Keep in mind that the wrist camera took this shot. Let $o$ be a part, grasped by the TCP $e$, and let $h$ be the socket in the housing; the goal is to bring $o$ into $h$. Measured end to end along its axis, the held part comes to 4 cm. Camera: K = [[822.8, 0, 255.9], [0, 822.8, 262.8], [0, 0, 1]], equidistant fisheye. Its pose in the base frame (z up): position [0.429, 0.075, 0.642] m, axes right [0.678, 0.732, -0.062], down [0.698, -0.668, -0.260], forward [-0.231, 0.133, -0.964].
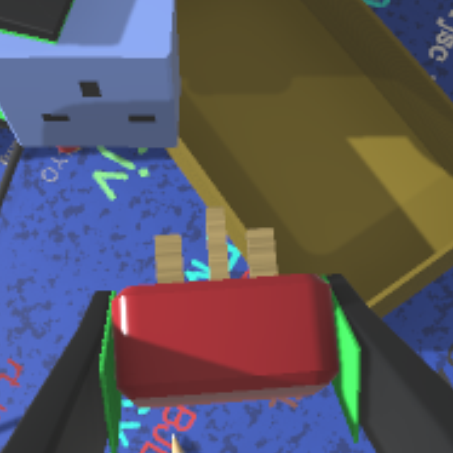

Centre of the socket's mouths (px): (94, 102)
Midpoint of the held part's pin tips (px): (214, 221)
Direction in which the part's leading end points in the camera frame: [-0.09, -0.97, 0.23]
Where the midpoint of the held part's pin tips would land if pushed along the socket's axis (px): (217, 104)
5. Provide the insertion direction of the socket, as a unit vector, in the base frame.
[-0.73, 0.69, 0.02]
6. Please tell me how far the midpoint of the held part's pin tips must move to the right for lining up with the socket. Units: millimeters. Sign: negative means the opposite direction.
-29.6
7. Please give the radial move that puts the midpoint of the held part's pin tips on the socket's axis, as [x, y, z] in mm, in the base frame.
[-20.2, -21.5, 3.4]
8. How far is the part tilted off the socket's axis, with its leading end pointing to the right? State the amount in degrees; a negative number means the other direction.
-5
